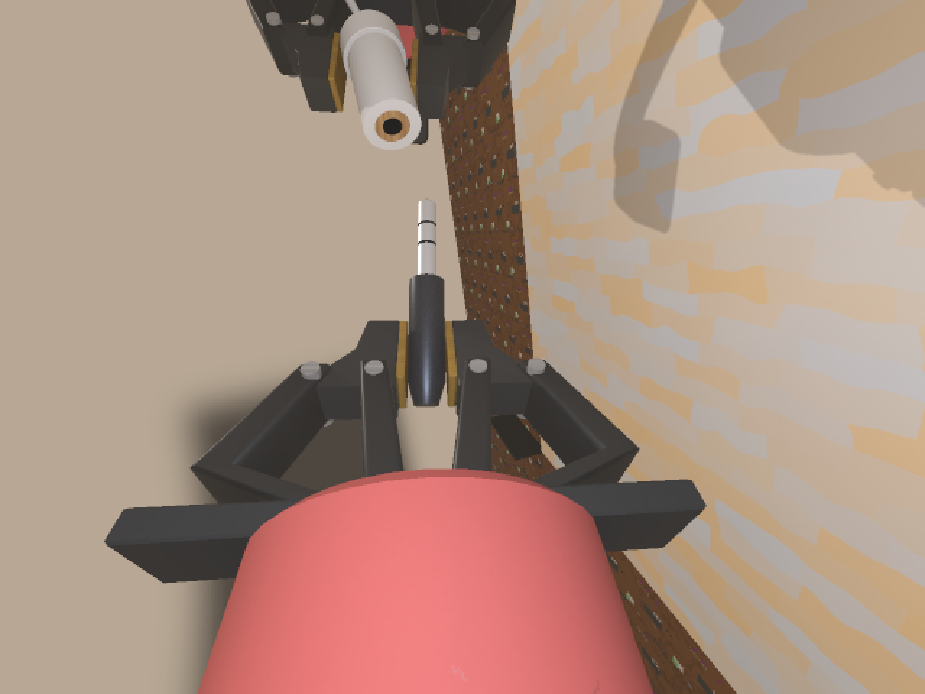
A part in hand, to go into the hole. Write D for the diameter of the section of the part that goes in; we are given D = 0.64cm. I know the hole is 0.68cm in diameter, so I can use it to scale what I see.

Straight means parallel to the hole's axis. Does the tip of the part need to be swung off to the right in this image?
No.

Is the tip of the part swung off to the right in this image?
Yes.

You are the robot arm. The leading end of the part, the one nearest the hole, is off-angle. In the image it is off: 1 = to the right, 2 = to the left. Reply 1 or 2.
1

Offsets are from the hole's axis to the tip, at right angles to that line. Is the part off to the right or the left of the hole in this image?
The right

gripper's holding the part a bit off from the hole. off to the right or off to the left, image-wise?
to the right

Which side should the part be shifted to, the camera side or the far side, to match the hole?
The camera side, 8.1 mm.

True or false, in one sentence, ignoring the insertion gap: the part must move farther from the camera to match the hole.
False, it must not move farther from the camera.
